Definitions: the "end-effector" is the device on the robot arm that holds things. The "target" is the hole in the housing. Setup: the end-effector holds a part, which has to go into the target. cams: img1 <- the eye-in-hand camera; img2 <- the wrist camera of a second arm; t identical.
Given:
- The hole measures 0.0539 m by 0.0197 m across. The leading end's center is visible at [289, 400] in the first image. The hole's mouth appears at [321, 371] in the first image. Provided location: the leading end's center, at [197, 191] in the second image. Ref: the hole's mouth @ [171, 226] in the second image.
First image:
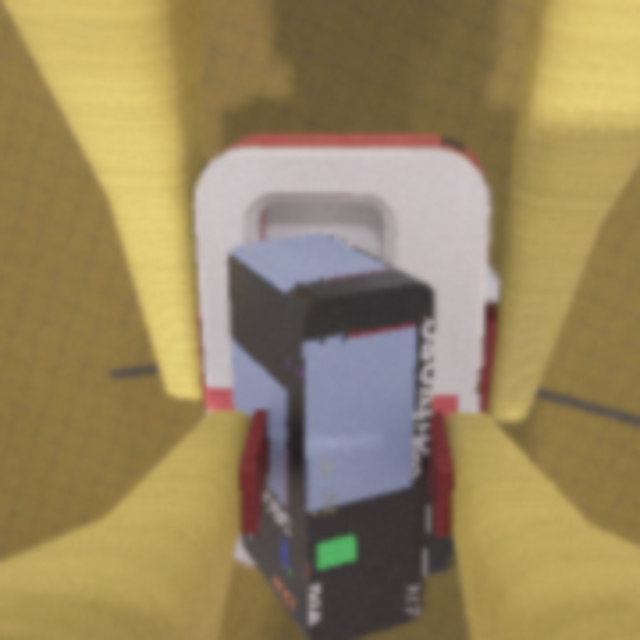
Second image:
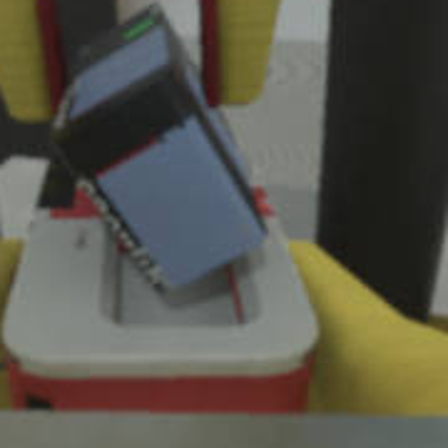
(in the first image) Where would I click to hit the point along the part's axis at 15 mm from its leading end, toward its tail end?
[329, 439]
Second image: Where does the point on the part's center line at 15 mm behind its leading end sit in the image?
[153, 122]
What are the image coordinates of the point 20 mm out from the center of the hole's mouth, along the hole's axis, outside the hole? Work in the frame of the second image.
[174, 119]
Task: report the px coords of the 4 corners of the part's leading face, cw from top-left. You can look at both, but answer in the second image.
[150, 160], [225, 116], [270, 239], [157, 297]
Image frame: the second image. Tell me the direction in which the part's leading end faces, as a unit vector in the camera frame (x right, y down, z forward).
[0.52, 0.75, 0.41]
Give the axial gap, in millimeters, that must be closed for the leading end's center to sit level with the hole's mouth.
6 mm
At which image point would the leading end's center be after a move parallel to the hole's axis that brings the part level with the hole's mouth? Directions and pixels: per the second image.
[196, 218]
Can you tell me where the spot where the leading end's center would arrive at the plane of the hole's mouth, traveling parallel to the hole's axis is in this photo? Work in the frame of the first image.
[293, 387]
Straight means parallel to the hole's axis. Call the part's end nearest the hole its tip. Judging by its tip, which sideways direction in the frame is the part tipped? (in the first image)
Left
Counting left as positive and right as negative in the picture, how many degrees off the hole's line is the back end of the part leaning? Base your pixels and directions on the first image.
-30°
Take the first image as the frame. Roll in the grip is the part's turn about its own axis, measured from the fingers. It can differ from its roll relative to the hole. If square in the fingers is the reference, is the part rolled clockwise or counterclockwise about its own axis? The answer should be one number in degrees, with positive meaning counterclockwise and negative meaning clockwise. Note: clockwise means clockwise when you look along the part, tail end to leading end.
0
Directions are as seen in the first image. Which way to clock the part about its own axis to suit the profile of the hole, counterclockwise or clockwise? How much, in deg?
0 deg
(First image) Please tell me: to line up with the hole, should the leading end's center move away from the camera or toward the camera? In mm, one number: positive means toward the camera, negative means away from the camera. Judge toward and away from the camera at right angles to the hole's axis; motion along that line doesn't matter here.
4
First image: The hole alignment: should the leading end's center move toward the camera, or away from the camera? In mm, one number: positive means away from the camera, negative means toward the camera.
-4
